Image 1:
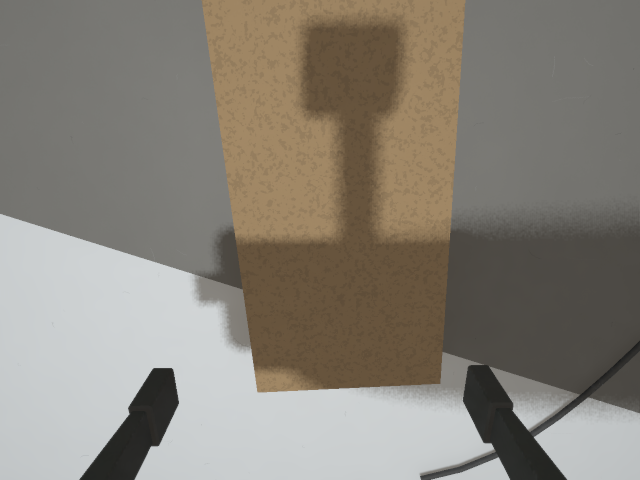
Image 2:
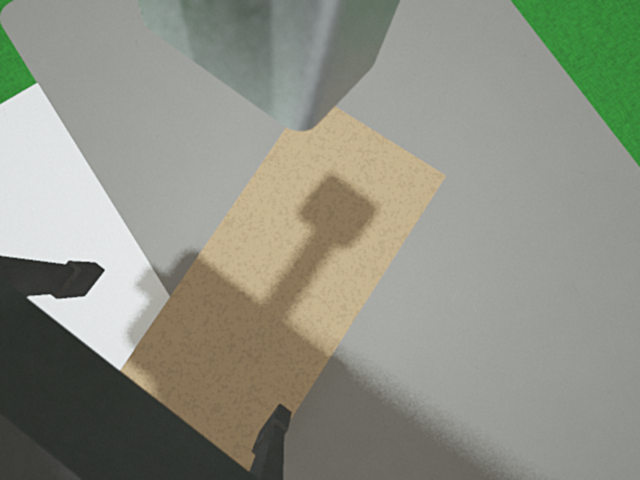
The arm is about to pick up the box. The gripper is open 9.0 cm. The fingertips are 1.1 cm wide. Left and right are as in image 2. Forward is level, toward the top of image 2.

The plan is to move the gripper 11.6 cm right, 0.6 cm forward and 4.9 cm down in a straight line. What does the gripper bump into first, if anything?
Nothing
